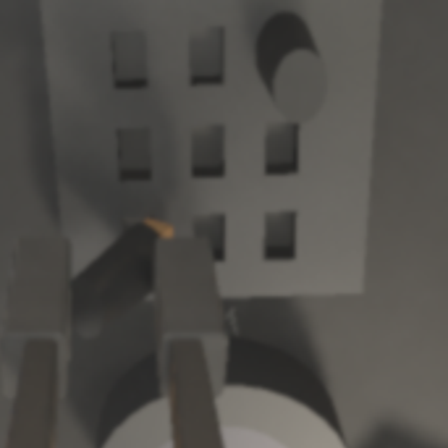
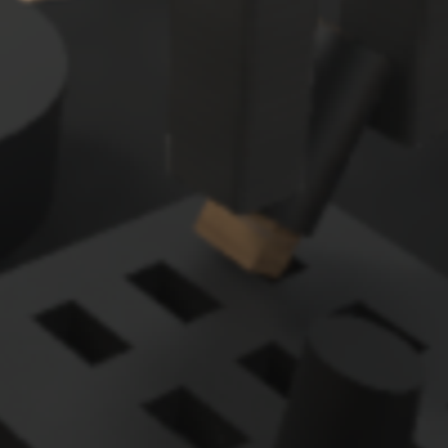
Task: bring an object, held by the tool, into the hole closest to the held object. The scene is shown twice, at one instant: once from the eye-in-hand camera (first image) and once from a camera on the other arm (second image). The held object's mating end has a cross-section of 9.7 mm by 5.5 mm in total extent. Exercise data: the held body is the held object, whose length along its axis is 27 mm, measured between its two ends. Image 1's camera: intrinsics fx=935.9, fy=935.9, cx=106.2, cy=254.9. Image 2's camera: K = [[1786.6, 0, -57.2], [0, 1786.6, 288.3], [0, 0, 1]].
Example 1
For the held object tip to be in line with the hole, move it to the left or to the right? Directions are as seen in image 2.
right

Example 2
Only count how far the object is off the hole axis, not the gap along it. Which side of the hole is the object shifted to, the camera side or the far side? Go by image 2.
The camera side, 3.2 mm.

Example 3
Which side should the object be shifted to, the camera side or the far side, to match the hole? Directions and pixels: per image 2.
The far side, 3.2 mm.

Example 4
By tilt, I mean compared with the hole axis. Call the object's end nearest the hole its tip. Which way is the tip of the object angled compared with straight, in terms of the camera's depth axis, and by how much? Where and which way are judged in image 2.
Toward the camera, 23°

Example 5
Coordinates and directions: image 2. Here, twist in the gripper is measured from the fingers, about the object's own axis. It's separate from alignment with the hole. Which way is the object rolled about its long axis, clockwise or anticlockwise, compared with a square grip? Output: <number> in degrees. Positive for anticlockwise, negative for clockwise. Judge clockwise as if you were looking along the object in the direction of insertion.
1

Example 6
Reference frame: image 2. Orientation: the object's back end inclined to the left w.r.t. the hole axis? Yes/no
no

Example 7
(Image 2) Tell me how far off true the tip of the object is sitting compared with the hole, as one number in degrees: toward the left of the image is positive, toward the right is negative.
18°
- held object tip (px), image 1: [160, 244]
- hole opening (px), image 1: [139, 241]
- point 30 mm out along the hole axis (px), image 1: [136, 320]
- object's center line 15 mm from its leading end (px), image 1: [120, 277]
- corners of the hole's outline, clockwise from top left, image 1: [122, 217], [154, 216], [156, 264], [125, 265]
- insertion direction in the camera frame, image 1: [0.05, -0.45, 0.89]
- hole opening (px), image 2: [259, 253]
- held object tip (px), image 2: [235, 253]
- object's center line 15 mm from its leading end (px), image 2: [299, 136]
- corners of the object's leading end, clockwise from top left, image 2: [194, 230], [222, 238], [276, 276], [249, 270]
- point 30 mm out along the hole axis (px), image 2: [303, 21]
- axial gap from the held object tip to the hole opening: 1.6 mm
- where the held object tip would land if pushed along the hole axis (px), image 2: [233, 264]
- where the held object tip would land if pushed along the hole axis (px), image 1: [160, 240]

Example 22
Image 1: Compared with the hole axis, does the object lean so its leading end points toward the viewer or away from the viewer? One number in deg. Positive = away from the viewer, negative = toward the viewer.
-2
